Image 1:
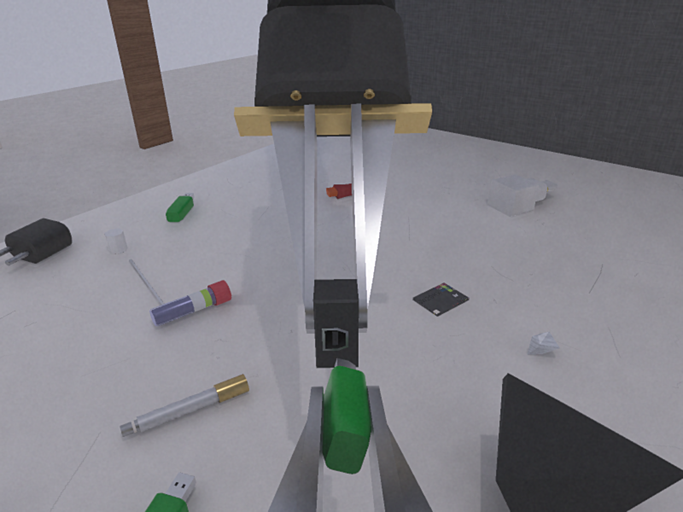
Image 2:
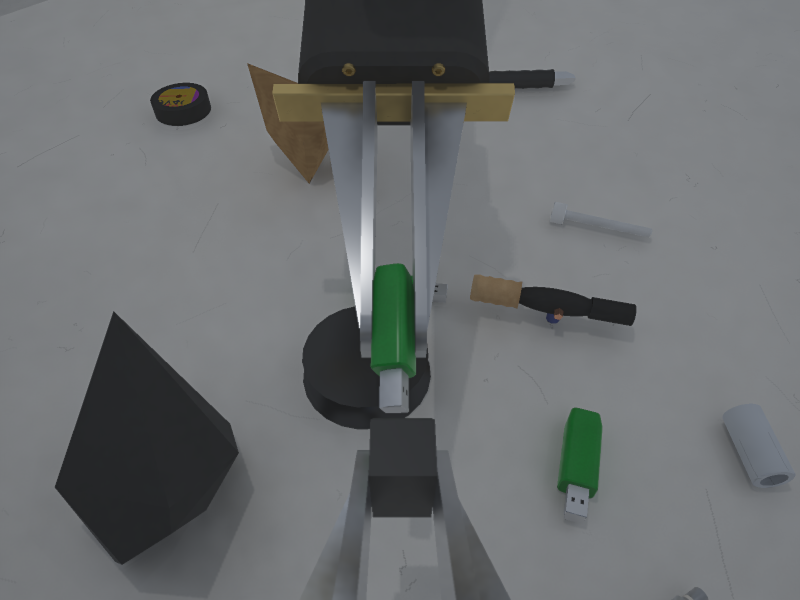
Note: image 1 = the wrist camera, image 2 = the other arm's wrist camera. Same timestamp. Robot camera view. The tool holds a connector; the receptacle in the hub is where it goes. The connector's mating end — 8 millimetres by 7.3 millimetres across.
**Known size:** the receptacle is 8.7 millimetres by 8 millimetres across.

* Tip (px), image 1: [343, 369]
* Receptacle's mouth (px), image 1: [335, 339]
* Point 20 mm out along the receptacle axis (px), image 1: [335, 374]
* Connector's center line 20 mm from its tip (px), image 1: [345, 399]
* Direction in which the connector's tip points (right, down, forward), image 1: [-0.01, -0.25, 0.97]
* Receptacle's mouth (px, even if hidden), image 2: [404, 444]
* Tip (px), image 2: [393, 410]
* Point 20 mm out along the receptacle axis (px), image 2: [403, 382]
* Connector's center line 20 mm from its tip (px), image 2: [393, 348]
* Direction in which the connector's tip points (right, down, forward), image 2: [0.00, 0.91, -0.42]
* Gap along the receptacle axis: 12.8 mm
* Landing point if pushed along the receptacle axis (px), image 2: [393, 450]
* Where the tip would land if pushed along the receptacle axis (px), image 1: [343, 347]
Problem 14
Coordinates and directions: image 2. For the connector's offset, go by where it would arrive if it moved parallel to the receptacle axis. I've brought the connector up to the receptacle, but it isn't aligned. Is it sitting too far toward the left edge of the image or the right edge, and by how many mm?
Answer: The left edge, 3.0 mm
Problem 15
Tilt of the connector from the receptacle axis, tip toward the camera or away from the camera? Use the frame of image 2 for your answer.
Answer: Away
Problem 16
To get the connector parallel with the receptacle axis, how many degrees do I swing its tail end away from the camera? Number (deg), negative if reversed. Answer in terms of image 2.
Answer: +13
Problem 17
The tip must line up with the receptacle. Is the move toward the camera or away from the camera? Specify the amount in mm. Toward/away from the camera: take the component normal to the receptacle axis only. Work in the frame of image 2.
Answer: 4.0 mm toward
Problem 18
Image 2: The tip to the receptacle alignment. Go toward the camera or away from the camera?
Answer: Toward
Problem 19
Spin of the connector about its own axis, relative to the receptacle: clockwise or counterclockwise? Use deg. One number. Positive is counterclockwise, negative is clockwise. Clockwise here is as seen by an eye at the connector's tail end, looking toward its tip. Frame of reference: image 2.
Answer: -17
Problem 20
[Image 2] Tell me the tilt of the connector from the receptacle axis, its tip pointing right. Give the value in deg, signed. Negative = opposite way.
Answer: 0
